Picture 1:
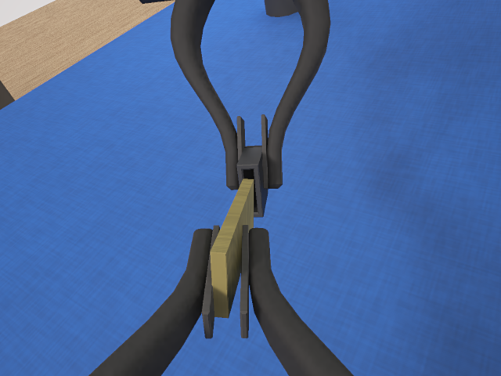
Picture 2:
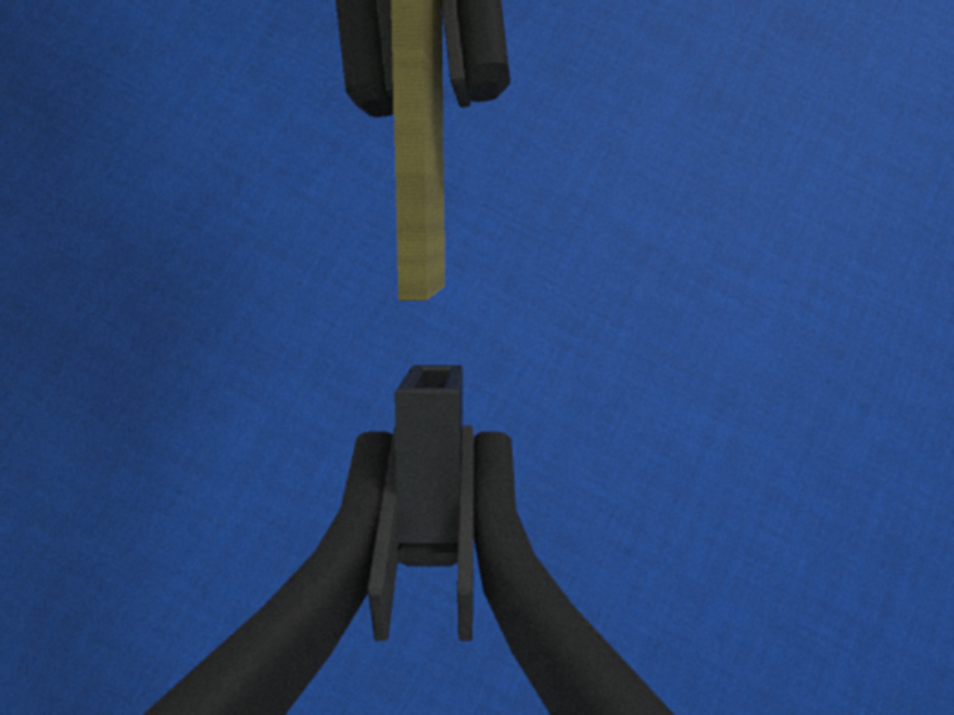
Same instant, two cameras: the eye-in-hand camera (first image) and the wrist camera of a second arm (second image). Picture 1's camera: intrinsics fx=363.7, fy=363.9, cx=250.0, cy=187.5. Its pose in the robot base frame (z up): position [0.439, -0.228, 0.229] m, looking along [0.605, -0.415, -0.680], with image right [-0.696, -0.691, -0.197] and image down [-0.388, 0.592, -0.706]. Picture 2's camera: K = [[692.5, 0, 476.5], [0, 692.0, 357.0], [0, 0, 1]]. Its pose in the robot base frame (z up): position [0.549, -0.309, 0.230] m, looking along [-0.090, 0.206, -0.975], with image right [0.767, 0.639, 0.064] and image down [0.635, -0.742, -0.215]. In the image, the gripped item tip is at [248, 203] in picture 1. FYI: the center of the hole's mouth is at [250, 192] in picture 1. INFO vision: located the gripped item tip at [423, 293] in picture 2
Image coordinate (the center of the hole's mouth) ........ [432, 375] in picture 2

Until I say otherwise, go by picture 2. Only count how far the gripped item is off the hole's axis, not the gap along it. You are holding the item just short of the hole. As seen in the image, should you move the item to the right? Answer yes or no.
Yes
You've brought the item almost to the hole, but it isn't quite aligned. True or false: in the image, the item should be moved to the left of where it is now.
False
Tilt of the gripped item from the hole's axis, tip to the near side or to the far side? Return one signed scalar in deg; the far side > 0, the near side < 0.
4
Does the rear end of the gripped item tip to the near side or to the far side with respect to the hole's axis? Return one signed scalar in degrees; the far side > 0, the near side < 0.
-4
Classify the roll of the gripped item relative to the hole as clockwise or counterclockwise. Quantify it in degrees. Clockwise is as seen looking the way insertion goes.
5 degrees clockwise
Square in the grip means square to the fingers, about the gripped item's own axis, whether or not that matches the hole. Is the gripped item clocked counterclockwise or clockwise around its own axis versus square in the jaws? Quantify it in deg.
0 degrees
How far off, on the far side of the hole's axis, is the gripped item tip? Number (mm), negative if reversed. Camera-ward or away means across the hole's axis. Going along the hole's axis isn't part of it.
-1.4
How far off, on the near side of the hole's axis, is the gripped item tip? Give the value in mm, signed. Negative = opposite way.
1.4
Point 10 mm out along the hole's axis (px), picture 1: [247, 202]
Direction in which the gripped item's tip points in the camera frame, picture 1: [0.13, -0.36, 0.93]
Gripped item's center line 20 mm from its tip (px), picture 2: [421, 162]
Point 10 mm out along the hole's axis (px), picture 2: [431, 314]
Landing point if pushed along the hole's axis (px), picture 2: [424, 377]
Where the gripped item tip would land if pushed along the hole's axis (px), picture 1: [252, 188]
